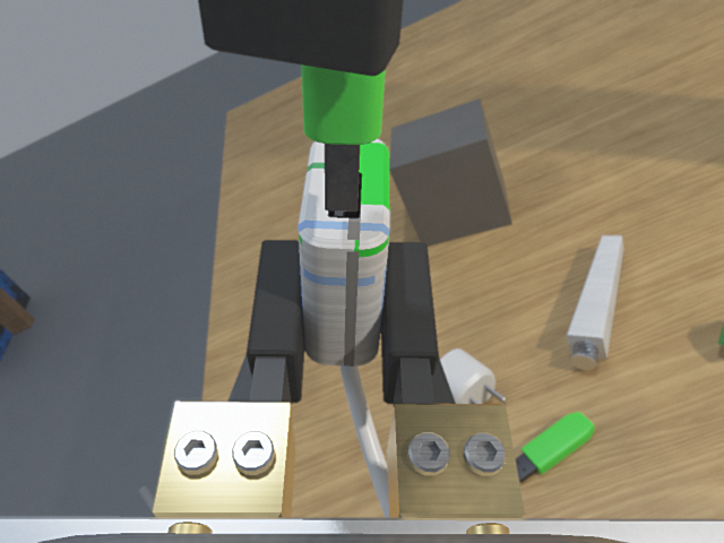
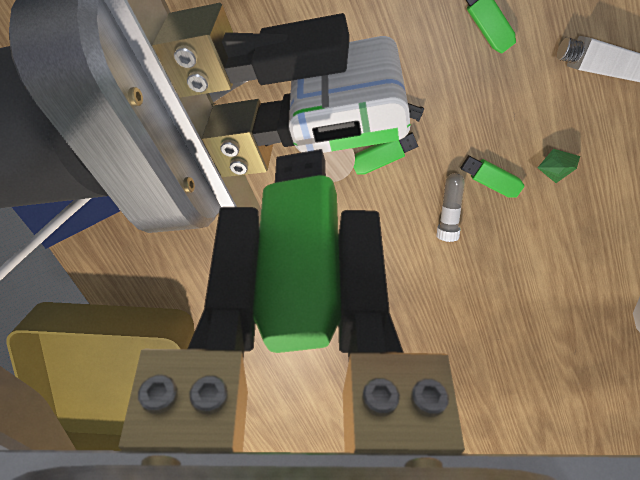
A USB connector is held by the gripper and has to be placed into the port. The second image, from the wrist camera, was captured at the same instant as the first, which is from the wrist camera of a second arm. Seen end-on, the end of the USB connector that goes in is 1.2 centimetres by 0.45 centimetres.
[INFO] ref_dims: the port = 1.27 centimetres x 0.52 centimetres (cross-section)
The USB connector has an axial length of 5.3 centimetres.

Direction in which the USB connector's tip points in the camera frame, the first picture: [-0.04, 0.71, 0.70]
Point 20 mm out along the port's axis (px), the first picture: [348, 79]

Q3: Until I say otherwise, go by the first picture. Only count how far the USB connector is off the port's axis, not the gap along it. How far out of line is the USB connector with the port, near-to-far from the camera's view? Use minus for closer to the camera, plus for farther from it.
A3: -9.5 mm

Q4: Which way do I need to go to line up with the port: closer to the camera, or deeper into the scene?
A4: Deeper into the scene.
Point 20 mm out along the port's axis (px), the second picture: [339, 185]
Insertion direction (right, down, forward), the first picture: [-0.04, 0.71, 0.70]
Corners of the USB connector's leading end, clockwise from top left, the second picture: [276, 156], [321, 148], [325, 161], [280, 168]
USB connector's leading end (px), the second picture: [301, 158]
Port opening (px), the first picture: [345, 193]
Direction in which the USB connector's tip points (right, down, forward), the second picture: [-0.01, -0.77, 0.63]
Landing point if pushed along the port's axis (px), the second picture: [301, 137]

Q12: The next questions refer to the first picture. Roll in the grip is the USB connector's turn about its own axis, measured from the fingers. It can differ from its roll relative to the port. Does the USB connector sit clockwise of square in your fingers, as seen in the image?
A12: No

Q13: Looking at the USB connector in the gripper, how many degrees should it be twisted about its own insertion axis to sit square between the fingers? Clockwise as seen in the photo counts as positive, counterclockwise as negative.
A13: 15°
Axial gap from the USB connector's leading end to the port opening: 8.6 mm

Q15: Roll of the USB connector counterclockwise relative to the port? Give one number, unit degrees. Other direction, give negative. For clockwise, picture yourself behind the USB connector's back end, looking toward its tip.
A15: 1
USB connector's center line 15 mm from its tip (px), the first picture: [344, 88]
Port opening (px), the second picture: [336, 131]
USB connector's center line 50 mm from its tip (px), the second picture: [296, 330]
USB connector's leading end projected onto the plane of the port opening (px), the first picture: [341, 231]
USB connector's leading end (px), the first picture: [342, 186]

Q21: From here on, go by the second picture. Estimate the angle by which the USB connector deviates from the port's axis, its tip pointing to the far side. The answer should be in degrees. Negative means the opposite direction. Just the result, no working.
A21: 0

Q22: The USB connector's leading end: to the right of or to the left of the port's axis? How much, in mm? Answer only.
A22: Left, 9.4 mm

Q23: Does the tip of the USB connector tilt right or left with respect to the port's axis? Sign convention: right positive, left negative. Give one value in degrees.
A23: 0
